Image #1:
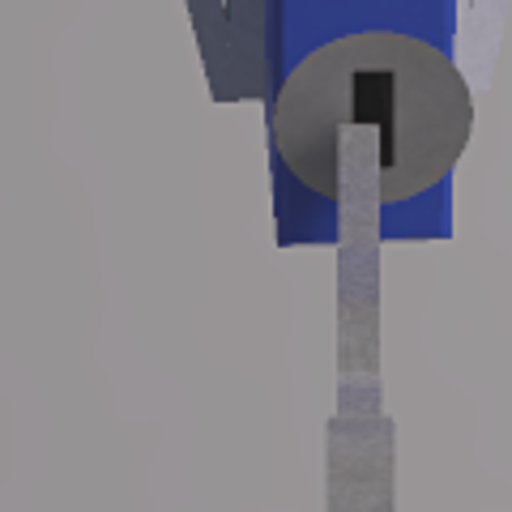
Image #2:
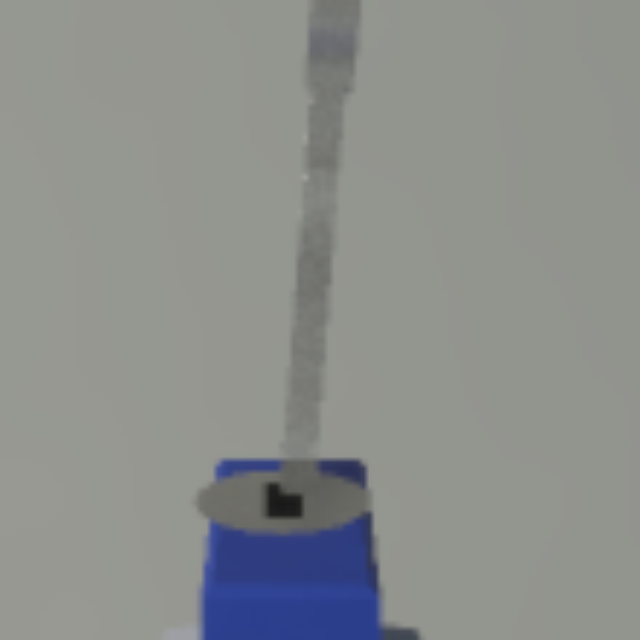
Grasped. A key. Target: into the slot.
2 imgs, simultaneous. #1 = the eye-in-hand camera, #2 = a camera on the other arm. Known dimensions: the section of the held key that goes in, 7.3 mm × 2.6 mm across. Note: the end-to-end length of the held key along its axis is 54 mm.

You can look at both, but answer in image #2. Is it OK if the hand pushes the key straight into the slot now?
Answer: No. Tilt the key's rear end 4° left and 9° toward the camera, pivoting on its tip. Shift the key 1.0 mm left and 1.0 mm toward the camera. Then guide it straight in.

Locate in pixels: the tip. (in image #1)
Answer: (358, 135)

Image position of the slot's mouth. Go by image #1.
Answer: (373, 119)

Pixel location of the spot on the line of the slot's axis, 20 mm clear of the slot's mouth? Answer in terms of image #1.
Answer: (400, 288)

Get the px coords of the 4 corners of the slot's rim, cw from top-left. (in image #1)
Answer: (351, 71), (394, 69), (394, 167), (352, 169)

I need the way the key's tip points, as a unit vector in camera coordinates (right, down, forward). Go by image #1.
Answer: [0.00, -0.66, 0.75]

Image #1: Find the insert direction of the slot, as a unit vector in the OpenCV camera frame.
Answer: [-0.08, -0.54, 0.84]

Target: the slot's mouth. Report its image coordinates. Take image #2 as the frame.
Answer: (283, 500)

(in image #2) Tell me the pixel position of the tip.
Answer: (297, 490)

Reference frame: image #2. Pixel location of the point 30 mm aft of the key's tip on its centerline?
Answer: (326, 99)

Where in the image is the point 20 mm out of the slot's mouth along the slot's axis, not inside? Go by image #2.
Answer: (283, 241)

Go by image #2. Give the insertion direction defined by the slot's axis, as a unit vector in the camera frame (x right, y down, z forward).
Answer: [0.00, 0.99, 0.12]

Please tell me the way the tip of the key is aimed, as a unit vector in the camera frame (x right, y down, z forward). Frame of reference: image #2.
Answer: [-0.08, 1.00, -0.03]

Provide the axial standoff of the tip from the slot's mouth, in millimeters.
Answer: 0.4 mm

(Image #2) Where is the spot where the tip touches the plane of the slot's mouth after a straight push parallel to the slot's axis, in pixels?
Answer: (297, 496)

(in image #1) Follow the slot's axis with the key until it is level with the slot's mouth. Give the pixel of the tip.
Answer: (358, 132)
